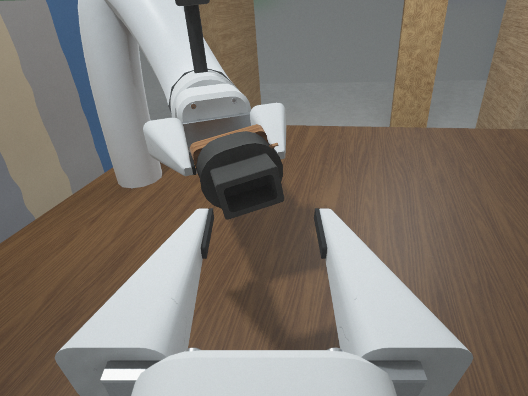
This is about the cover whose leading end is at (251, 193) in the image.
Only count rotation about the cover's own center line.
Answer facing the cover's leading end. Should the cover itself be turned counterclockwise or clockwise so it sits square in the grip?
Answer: Clockwise

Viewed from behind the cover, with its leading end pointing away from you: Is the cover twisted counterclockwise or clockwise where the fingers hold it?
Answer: Clockwise
